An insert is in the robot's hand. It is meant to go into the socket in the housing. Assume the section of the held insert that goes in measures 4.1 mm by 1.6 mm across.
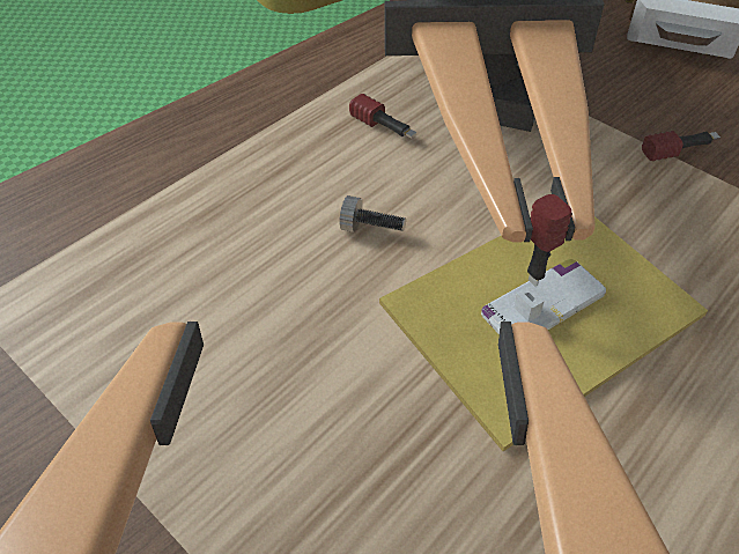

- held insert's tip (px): x=533, y=282
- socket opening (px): x=530, y=296
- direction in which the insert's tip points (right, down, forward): [-0.02, 0.64, 0.77]
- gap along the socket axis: 8 mm
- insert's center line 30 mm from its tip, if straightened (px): x=549, y=221
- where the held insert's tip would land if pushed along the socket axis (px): x=530, y=296

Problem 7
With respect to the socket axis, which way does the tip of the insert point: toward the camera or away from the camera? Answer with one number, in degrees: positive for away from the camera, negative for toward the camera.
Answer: 0

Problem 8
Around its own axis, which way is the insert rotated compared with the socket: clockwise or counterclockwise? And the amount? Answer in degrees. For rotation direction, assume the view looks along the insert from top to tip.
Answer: Can't tell exactly from this view: somewhere between 5 deg clockwise and 25 deg counterclockwise. A closer look or another angle would help.

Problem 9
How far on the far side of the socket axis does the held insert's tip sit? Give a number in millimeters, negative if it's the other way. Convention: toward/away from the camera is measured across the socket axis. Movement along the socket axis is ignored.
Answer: 0
